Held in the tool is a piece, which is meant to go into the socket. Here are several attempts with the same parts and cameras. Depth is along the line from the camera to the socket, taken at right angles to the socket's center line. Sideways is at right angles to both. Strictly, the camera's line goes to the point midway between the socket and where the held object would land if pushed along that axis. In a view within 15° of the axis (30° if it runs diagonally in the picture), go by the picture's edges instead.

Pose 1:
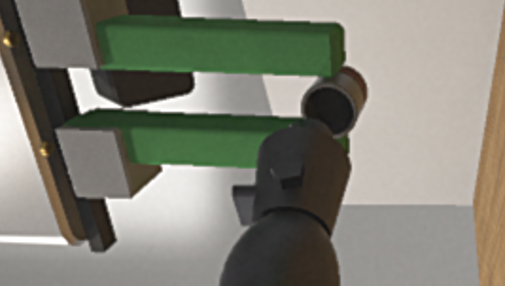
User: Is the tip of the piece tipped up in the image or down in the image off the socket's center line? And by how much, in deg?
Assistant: up, 17.5°
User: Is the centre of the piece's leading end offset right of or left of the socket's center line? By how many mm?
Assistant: left, 2 mm
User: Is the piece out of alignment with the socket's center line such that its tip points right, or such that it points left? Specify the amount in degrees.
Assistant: left, 3.7°
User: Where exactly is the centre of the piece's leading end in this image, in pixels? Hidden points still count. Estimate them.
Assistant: (310, 137)

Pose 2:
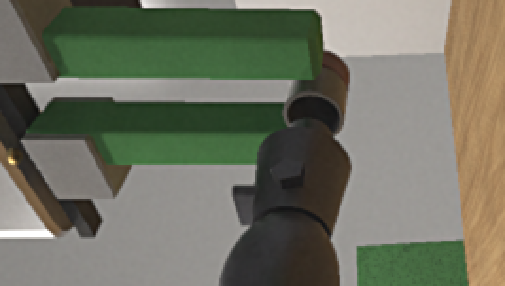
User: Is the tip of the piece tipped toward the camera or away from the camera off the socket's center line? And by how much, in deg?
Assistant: 0.0°
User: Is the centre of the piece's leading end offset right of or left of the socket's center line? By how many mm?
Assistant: 0 mm
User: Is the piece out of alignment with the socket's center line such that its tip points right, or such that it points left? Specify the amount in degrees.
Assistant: 0.0°
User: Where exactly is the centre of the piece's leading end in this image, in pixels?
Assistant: (310, 137)

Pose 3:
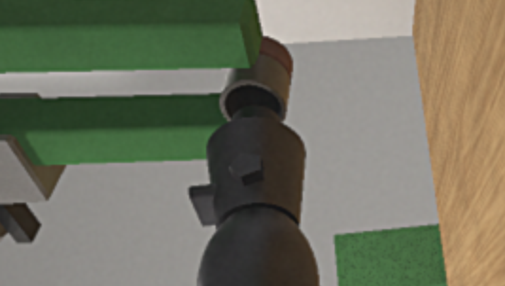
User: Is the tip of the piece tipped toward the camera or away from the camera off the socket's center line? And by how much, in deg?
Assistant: toward, 0.7°
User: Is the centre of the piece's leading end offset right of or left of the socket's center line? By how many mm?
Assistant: right, 2 mm
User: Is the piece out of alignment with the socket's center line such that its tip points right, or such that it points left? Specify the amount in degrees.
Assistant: left, 7.8°
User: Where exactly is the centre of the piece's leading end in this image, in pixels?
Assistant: (256, 123)

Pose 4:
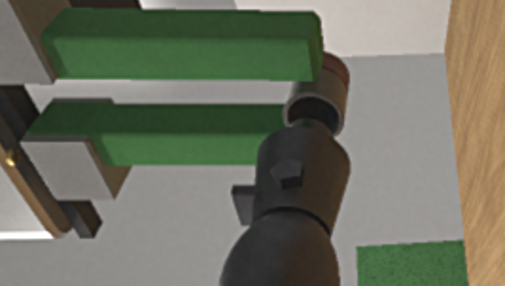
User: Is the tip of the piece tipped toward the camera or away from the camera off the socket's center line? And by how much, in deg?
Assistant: 0.0°
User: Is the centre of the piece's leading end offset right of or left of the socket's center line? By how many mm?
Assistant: 0 mm
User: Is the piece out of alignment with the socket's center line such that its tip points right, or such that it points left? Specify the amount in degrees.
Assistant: 0.0°
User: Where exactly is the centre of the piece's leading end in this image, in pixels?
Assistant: (309, 137)

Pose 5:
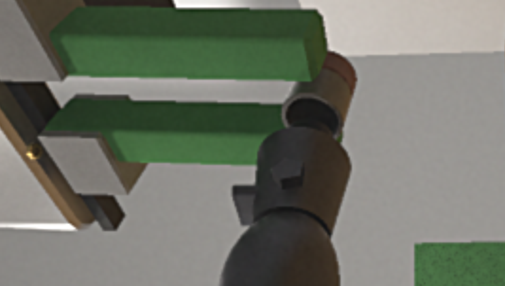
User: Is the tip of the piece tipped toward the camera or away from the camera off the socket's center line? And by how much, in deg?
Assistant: away, 2.7°
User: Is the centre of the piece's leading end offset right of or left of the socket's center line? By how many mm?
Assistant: right, 1 mm
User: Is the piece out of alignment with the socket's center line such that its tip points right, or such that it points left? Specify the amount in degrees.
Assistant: left, 5.4°
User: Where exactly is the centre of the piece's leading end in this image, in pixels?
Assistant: (310, 137)
